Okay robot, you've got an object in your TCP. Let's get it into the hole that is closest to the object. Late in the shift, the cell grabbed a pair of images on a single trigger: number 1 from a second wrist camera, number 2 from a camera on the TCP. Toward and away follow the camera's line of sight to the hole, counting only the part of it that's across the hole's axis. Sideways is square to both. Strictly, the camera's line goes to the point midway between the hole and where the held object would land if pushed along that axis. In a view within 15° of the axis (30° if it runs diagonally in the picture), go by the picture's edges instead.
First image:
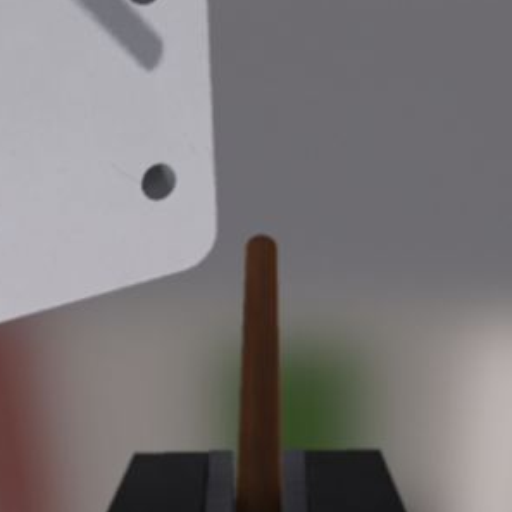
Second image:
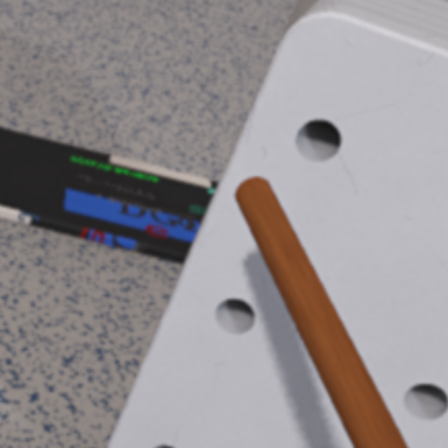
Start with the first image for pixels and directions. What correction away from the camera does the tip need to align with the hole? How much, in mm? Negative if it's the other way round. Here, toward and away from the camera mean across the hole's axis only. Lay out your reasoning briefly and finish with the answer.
The first image: tip at [261, 248], hole at [158, 182]
The second image: tip at [252, 190], hole at [318, 140]
Let g be the gap along the axis, d the offset away from the first image's camera, and s the offset downward in the first image
s ≈ -1.0 mm
In the first image it looks 15.3 mm out along the axis: 0.55 g + 0.84 d + 0.01 s = 15.3
In the second image it looks 8.1 mm out along the axis: 0.36 g - 0.52 d - 0.78 s = 8.1
Solving: g = 24.0 mm, d = 2.5 mm
Answer: -2.5

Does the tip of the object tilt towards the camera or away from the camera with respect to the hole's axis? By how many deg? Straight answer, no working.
24° away

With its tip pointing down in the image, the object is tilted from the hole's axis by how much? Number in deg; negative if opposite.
-21
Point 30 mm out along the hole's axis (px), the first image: [268, 263]
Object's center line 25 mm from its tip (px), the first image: [260, 348]
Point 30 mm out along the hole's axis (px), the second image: [255, 225]
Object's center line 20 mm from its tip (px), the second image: [302, 290]
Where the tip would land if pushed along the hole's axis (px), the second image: [303, 126]
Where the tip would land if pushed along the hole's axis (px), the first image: [174, 185]
